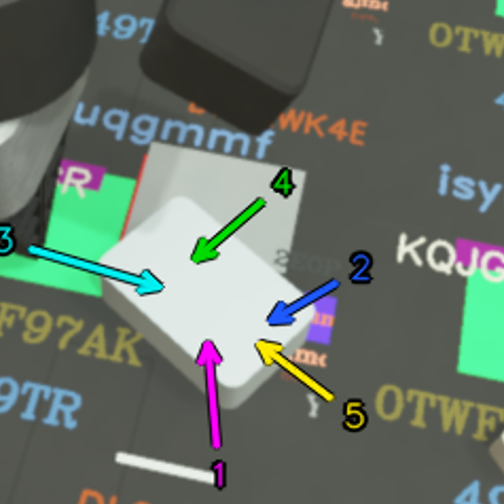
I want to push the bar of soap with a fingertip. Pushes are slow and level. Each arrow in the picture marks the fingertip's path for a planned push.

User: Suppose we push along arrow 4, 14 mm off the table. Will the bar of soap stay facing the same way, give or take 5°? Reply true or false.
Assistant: false
